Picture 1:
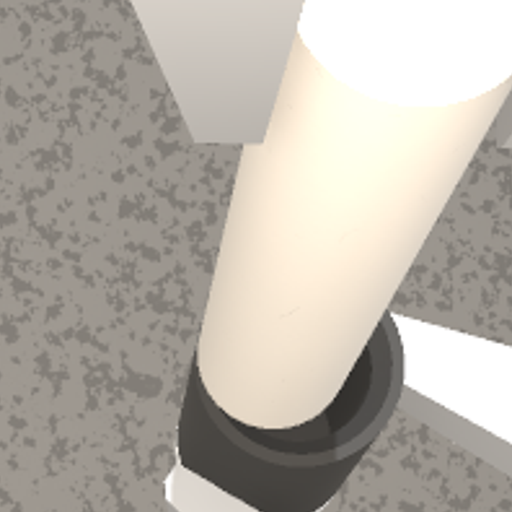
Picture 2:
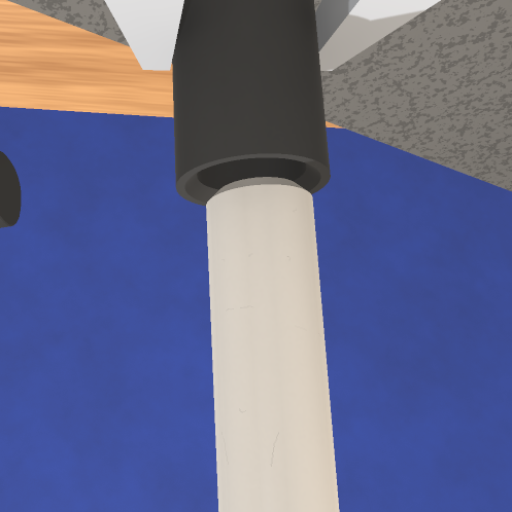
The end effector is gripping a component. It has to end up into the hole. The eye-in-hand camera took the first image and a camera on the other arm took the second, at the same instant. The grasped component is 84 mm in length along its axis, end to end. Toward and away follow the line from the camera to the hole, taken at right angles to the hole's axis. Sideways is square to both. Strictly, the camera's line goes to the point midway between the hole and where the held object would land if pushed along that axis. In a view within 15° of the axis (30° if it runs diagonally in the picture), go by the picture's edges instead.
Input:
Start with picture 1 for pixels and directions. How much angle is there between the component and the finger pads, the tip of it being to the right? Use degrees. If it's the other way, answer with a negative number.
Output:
0
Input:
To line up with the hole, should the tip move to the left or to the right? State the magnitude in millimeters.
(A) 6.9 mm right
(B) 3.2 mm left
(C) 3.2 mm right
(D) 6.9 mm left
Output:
C
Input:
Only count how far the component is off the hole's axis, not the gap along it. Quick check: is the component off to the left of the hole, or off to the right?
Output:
It's off to the left.
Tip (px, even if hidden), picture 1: (270, 360)
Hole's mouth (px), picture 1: (299, 363)
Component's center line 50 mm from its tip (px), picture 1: (339, 182)
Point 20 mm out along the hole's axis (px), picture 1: (325, 305)
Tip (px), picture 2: (257, 191)
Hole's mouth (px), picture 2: (251, 184)
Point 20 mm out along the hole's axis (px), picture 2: (258, 307)
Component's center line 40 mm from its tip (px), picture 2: (273, 444)
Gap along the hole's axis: 0.2 mm
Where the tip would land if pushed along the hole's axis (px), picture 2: (257, 190)
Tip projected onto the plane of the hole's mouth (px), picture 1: (270, 360)
